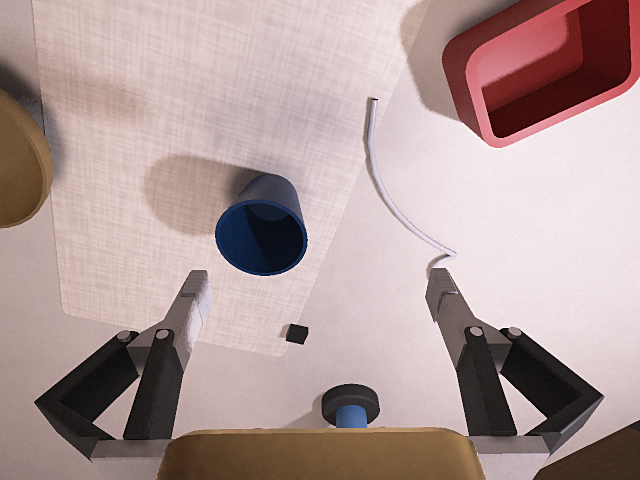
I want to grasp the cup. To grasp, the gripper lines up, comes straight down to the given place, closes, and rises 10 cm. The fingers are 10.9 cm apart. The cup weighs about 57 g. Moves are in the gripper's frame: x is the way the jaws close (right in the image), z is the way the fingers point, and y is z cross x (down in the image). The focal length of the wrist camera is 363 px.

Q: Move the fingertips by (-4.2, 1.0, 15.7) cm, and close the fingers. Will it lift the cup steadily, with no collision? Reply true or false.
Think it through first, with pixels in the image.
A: Open fingertips: (207, 175) and (332, 174)
Their height above the table: 3.6 cm
Way in: clear.
The fingers overlap it by 4.0 cm from their tips.
They meet a corner or a slope.
That's too steep for friction to hold.
Answer: false
